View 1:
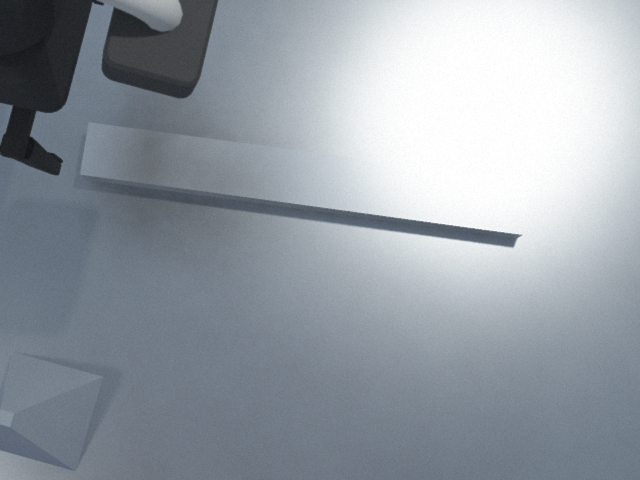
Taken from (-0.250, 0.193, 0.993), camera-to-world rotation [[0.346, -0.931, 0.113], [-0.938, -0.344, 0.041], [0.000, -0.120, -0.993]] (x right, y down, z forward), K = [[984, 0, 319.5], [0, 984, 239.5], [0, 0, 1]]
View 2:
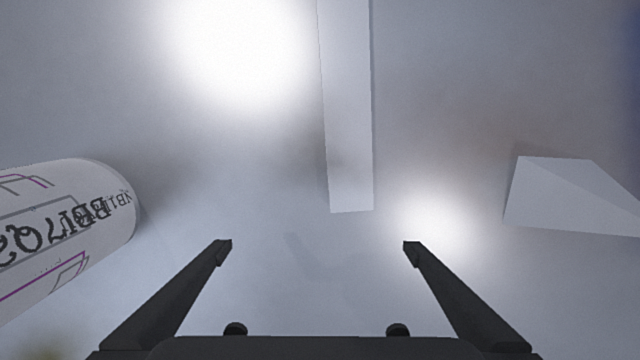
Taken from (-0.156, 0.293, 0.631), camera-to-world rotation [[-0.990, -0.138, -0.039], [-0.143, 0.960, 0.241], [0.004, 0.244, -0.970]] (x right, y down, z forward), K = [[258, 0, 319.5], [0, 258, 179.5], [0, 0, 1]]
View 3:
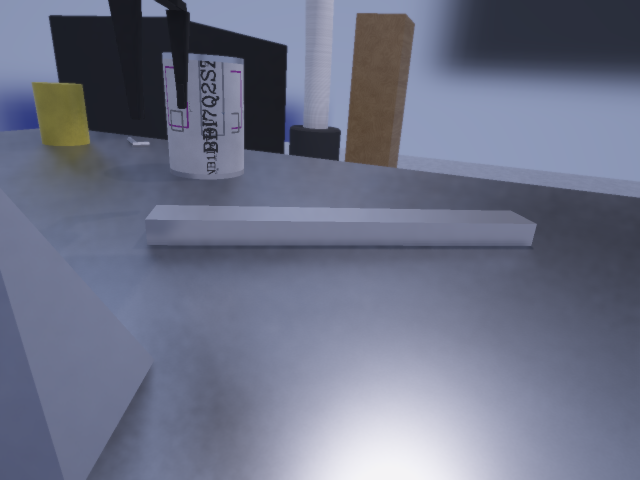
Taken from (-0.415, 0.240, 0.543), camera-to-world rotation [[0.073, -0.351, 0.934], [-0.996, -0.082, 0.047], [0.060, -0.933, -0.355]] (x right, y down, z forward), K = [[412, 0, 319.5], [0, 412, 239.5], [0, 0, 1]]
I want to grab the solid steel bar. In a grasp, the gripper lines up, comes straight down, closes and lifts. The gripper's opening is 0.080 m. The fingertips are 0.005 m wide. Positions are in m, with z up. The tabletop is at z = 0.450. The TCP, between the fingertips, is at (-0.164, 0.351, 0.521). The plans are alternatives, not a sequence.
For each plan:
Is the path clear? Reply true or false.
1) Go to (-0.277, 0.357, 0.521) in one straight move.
true
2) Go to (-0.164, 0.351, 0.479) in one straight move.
true
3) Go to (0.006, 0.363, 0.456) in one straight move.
false
